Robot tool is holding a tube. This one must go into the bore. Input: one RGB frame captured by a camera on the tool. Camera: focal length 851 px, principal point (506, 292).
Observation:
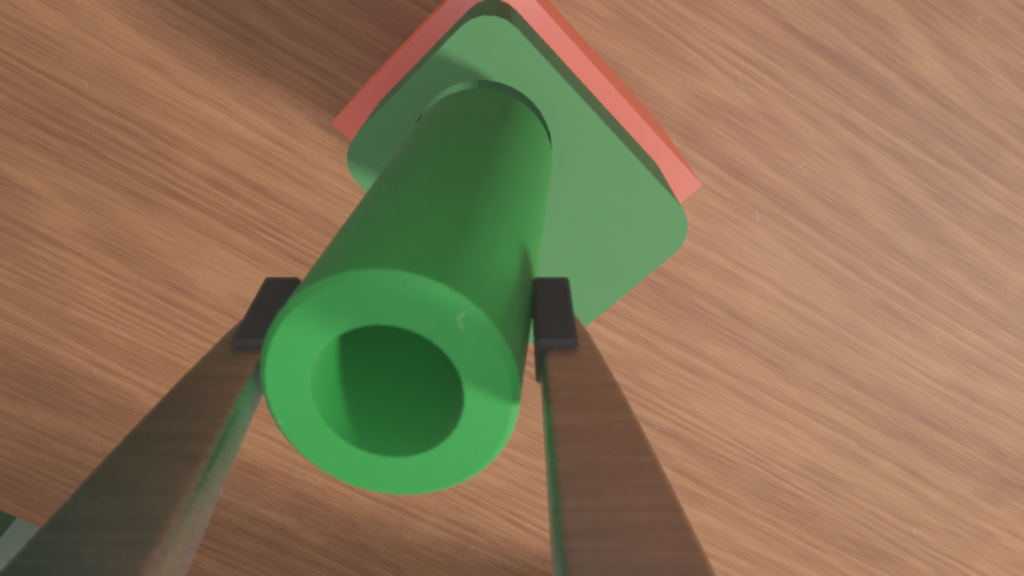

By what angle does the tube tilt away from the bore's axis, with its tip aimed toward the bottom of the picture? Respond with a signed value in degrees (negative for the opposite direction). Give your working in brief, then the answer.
Tip at (480, 160)
50 mm back along its center line: (452, 230)
If it were straight, that would be at (471, 224)
The difference has a component of 5.4 px toward the bottom of the picture
At about 4.56 px/mm, that's 5.4 / 4.56 = 1.2 mm
Its rear end leans asin(1.2 / 50) = 1° that way, so its tip points toward the top of the picture
So: -1
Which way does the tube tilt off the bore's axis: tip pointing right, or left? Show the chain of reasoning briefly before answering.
Tip at (480, 160)
50 mm back along its center line: (452, 230)
If it were straight, that would be at (471, 224)
The difference has a component of 19.2 px left
At about 4.83 px/mm, that's 19.2 / 4.83 = 4.0 mm
Its rear end leans asin(4.0 / 50) = 5° that way, so its tip points right
So: right
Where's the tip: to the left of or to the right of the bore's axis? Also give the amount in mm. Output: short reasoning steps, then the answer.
Tip at (480, 160), bore at (481, 150)
Gap along the axis ≈ 8.9 mm
Pushed straight in, it lands at (481, 151)
Its miss has a component of 0.0 px right
Scale that way ≈ 3.71 px/mm
Offset = 0.0 / 3.71 = 0.0 mm
So: 0.0 mm
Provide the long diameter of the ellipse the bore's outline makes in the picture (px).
140 px
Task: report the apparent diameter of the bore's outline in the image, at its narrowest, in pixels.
136 px
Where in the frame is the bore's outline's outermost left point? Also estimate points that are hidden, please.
(412, 150)
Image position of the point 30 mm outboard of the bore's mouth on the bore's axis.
(477, 183)
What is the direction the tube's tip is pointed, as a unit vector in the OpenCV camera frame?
[0.09, -0.43, 0.90]
